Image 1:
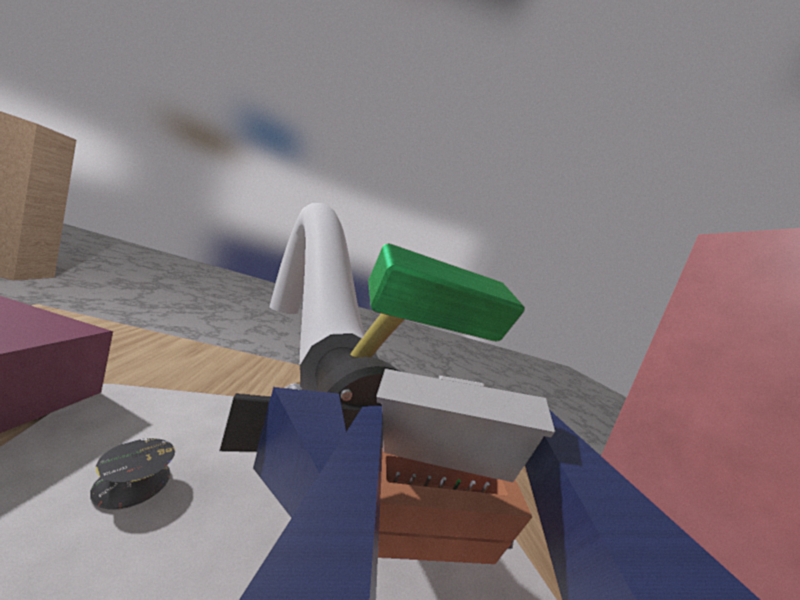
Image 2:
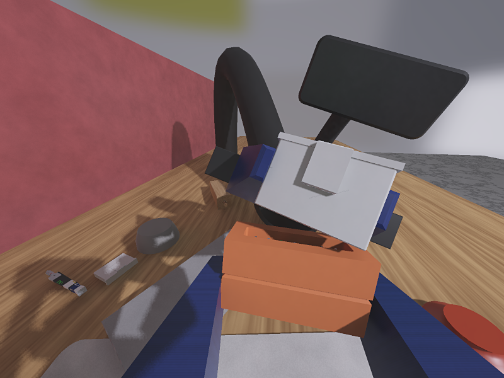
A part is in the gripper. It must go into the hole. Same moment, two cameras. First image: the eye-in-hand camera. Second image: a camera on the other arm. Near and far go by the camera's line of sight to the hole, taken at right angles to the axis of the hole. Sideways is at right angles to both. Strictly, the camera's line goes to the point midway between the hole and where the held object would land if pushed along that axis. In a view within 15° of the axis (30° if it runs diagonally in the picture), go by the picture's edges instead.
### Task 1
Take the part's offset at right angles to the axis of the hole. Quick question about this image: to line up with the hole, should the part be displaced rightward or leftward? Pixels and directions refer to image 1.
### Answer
It should be displaced rightward.

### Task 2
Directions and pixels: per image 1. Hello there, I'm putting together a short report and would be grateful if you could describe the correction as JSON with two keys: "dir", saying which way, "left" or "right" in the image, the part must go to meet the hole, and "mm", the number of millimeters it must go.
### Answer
{"dir": "right", "mm": 2.3}

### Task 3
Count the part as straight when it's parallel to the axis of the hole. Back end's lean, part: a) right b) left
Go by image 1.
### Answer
b

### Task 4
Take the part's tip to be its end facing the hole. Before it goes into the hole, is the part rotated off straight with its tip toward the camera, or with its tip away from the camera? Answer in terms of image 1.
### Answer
It's rotated with its tip away from the camera.

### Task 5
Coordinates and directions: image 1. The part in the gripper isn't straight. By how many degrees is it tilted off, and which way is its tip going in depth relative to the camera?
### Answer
18.8°, tip away from the camera

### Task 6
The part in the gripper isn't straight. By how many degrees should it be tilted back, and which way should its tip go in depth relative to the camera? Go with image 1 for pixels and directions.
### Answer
18.8°, tip toward the camera

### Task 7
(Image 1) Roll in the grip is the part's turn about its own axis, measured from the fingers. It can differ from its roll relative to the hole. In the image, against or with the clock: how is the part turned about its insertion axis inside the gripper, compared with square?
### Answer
with the clock

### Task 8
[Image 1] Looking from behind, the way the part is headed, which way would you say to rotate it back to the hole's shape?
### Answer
Counterclockwise.

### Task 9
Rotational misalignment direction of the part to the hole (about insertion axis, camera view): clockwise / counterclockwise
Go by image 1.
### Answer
clockwise

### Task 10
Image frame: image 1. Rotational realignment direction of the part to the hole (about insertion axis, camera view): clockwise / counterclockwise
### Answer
counterclockwise
